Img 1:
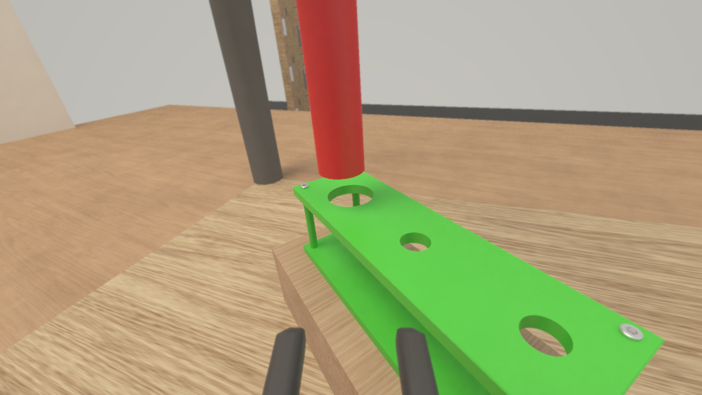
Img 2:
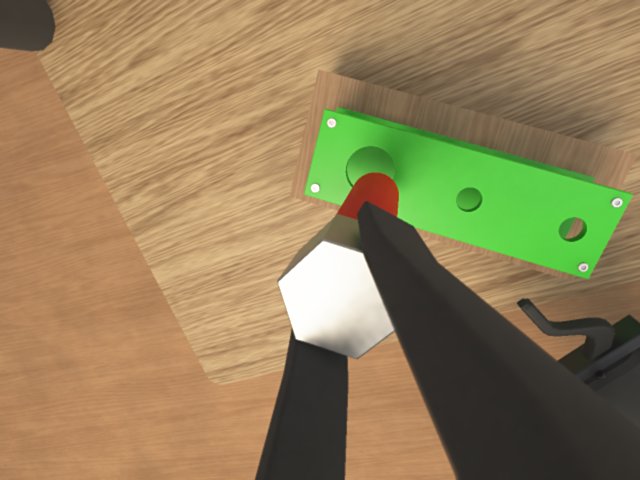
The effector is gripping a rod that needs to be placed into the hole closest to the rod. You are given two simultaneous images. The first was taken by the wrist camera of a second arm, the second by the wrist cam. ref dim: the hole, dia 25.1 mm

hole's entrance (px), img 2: (370, 171)

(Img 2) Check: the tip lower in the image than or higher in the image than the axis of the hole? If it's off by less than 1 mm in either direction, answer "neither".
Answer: lower

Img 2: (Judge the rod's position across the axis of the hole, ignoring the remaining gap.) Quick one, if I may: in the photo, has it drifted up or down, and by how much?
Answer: Down, 8.5 mm

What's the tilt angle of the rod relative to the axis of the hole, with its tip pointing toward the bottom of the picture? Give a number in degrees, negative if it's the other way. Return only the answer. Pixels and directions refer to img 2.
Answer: 0.0

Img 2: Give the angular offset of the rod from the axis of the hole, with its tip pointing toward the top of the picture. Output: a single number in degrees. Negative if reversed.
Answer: 0.0
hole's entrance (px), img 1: (350, 195)
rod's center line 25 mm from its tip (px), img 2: (370, 208)
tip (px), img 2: (374, 196)
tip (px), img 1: (341, 169)
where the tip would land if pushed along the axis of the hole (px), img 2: (377, 188)

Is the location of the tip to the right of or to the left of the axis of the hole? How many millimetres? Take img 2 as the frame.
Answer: 4.0 mm right
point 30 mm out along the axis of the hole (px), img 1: (346, 141)
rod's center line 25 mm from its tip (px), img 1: (336, 117)
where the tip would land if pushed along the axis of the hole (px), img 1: (344, 203)
